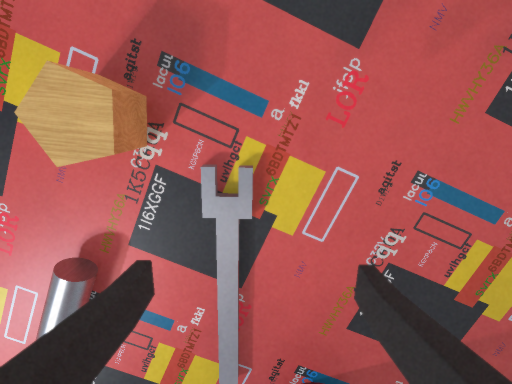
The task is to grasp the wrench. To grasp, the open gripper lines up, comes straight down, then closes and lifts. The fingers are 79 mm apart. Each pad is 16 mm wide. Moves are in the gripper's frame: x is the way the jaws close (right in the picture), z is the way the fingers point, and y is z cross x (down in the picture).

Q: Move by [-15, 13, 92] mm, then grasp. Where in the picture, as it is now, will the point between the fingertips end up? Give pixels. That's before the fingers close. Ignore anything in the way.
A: [235, 222]

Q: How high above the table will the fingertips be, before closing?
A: 5 mm

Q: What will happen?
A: It's held firmly, and lifts cleanly.

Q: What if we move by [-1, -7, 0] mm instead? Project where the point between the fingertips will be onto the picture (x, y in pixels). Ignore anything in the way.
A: [252, 264]

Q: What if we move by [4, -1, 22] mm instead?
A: [263, 250]
